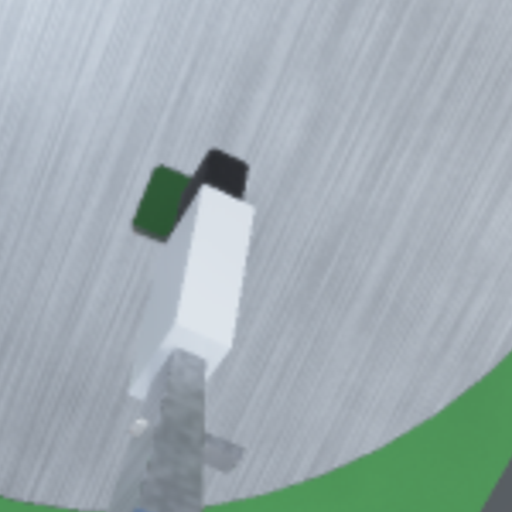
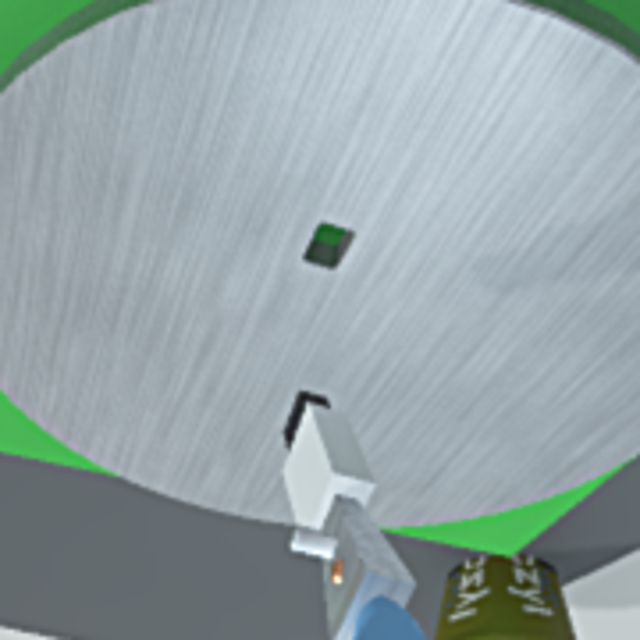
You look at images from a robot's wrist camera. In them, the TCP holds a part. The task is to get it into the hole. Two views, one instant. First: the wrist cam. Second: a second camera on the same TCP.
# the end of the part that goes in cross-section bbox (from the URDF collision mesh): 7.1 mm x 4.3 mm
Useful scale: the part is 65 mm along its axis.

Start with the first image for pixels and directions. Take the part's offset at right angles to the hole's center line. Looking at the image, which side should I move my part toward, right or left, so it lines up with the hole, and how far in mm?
Left, 2.7 mm

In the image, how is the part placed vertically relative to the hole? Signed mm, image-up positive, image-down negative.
+6.9 mm

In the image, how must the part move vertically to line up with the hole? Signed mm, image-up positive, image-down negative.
-6.9 mm

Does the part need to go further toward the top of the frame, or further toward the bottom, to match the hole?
Further toward the bottom

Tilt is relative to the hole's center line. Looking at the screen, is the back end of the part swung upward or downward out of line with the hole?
downward

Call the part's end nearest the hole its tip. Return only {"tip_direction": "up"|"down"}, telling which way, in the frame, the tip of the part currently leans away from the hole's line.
{"tip_direction": "up"}

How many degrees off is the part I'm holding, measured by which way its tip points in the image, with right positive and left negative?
12°

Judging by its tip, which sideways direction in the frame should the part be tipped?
Left

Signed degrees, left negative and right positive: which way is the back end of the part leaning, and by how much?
-12°
